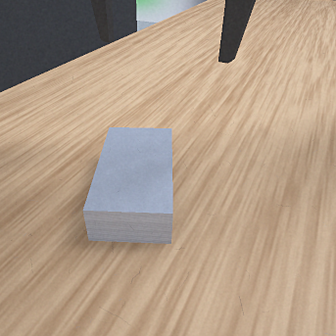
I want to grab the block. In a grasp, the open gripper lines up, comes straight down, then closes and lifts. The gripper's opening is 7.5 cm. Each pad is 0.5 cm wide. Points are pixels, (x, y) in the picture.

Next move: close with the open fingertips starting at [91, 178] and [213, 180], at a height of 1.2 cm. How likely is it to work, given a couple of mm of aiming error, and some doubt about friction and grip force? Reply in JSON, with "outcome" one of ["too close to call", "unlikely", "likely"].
{"outcome": "likely"}
